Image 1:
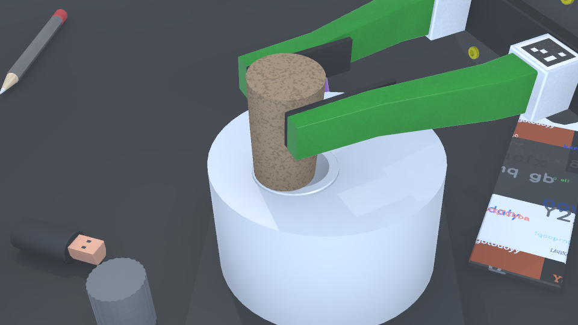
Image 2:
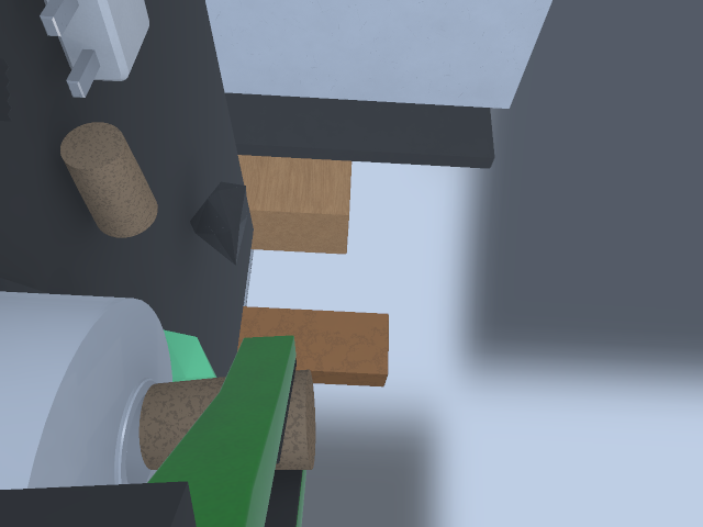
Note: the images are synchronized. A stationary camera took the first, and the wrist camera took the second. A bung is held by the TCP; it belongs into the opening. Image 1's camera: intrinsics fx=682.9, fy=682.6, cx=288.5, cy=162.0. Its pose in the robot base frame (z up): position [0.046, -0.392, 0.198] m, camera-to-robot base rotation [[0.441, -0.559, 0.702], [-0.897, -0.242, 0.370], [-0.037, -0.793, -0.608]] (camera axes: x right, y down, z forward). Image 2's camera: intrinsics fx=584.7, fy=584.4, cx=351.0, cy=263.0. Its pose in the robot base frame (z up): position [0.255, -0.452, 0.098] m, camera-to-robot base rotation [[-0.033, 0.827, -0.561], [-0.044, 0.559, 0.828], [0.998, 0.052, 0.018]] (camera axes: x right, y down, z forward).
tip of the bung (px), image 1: (284, 169)
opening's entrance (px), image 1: (295, 166)
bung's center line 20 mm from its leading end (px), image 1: (285, 124)
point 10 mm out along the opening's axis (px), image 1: (294, 143)
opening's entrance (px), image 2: (143, 441)
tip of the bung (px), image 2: (155, 426)
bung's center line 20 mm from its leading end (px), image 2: (234, 422)
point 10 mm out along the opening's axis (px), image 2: (184, 443)
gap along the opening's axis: 1.3 mm
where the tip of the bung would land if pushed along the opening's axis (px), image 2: (149, 425)
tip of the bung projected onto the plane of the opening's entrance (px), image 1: (284, 172)
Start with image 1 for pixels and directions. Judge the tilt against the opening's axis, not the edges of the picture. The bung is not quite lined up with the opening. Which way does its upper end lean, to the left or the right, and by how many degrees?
To the right, 3°
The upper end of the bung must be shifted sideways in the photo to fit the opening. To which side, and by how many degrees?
Left, 3°
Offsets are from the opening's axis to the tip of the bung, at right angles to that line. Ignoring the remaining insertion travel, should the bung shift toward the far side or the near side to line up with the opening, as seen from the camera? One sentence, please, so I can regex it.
It should shift toward the far side.
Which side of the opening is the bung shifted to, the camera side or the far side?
The camera side, 3.2 mm.
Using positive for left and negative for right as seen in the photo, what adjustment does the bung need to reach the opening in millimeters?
-3.8 mm
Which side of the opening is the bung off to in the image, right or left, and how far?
Left, 3.8 mm
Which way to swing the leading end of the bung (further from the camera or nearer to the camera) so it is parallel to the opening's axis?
nearer
